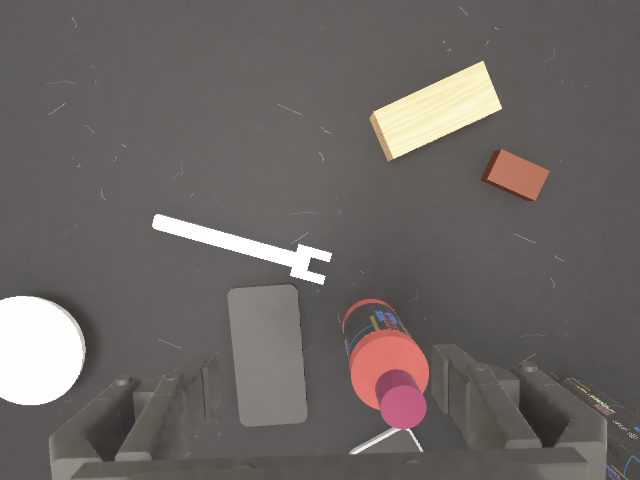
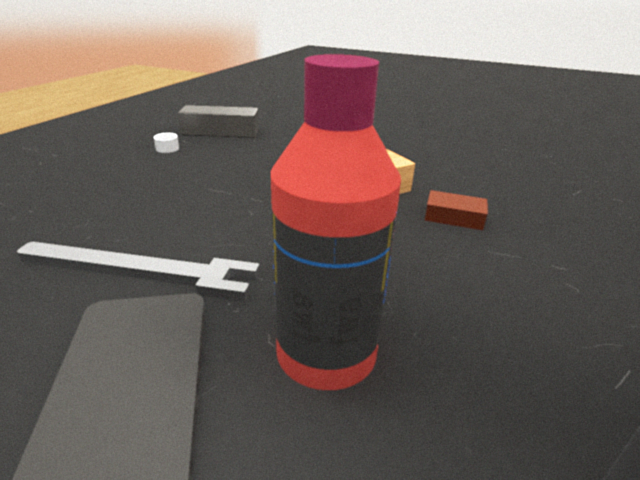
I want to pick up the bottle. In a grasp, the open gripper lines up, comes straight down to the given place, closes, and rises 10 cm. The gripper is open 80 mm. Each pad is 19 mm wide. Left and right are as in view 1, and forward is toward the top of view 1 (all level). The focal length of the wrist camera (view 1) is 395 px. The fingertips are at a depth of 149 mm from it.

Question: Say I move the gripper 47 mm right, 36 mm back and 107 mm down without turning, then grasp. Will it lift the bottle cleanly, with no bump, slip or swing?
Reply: No.

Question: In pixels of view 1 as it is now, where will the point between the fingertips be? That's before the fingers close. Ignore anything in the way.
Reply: (394, 353)

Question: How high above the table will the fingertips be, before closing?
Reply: 129 mm

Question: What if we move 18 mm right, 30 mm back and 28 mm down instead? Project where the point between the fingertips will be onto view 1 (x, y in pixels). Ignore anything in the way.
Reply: (364, 409)

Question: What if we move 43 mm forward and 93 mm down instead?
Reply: (323, 235)
